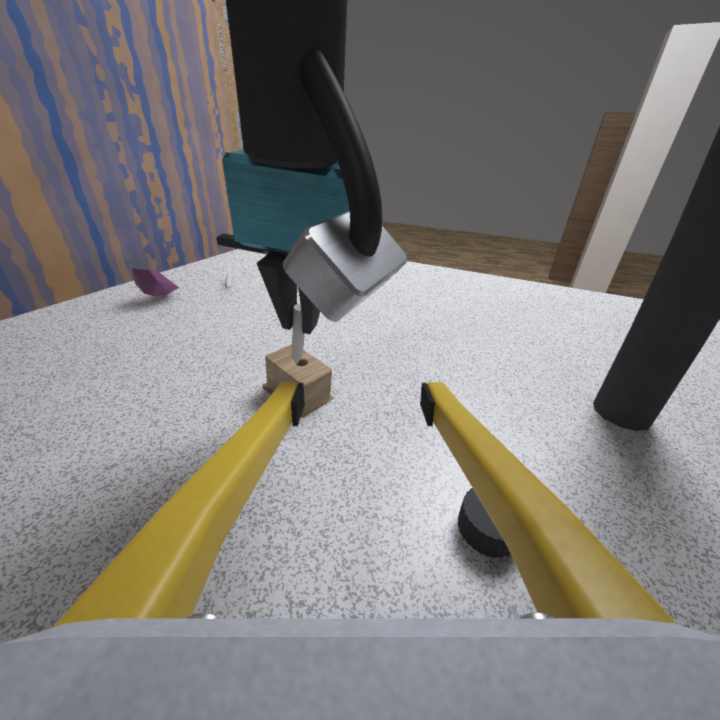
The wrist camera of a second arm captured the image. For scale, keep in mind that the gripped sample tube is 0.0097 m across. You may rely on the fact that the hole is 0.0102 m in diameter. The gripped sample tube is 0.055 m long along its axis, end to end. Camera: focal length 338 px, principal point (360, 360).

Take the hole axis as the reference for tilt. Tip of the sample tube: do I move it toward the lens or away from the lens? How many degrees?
Toward the lens, 5°
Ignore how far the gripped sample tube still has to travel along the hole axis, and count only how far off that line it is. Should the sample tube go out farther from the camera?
Yes
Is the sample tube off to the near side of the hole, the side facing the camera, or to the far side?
near
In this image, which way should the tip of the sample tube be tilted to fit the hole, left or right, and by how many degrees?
Right, 3 degrees
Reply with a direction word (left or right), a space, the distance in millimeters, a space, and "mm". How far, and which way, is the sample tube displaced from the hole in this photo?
left 4.4 mm
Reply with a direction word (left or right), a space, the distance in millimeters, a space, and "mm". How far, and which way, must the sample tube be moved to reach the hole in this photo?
right 4.4 mm
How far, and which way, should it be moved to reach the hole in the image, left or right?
4.4 mm right
